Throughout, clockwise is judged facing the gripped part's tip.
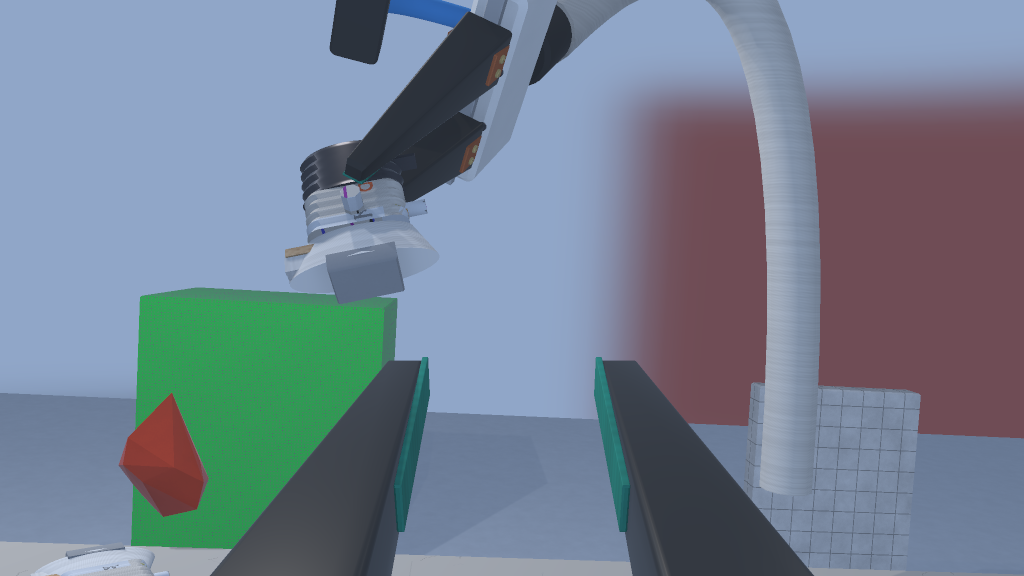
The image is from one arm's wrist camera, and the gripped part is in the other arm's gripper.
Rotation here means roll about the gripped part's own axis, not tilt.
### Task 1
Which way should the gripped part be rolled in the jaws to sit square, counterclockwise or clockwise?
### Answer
Clockwise
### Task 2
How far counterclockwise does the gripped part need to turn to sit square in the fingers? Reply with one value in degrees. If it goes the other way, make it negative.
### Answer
-20
